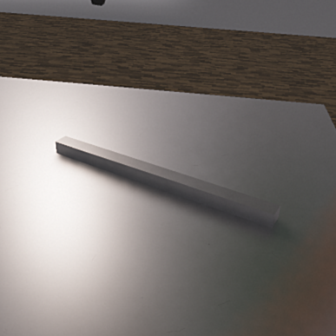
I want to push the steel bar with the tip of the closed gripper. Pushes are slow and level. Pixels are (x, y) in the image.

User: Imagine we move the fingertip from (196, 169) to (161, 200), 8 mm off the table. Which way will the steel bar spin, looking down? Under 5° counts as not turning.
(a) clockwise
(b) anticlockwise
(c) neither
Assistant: a
